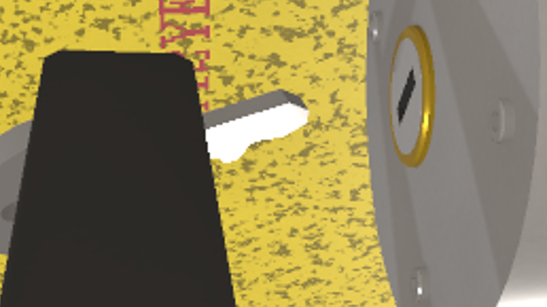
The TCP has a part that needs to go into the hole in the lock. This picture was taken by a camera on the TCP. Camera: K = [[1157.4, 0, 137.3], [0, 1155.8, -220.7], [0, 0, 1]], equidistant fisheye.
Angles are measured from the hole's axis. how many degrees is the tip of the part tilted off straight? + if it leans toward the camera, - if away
-12°

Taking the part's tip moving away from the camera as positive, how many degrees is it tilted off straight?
12°

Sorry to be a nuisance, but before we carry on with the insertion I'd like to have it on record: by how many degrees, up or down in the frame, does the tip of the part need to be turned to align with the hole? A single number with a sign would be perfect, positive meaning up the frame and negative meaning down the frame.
-18°

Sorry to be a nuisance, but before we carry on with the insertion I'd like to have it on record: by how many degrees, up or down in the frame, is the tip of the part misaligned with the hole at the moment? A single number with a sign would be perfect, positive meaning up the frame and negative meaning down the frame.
+18°

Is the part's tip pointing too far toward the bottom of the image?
No

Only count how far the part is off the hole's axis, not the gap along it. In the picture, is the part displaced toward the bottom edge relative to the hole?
Yes

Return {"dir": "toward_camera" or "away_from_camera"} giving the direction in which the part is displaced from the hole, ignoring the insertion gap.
{"dir": "away_from_camera"}
